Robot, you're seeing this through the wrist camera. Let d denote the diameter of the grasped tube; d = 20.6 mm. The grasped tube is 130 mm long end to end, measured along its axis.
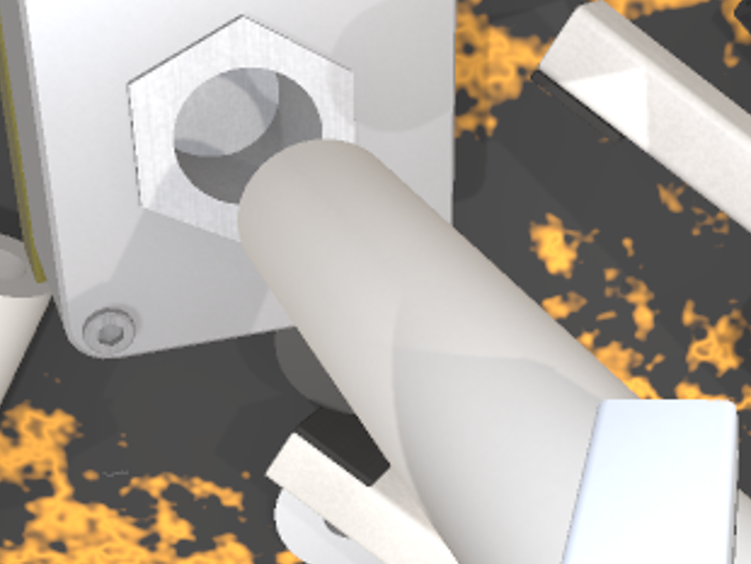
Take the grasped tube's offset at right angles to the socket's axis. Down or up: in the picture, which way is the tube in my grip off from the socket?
down
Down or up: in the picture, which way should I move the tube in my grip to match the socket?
up
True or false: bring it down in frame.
False
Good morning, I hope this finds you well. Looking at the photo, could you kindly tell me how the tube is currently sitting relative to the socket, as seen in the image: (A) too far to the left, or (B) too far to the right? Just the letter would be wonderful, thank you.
B
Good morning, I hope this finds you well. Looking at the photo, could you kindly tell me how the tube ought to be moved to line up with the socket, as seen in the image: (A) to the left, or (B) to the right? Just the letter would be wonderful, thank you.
A
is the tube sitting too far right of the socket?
yes
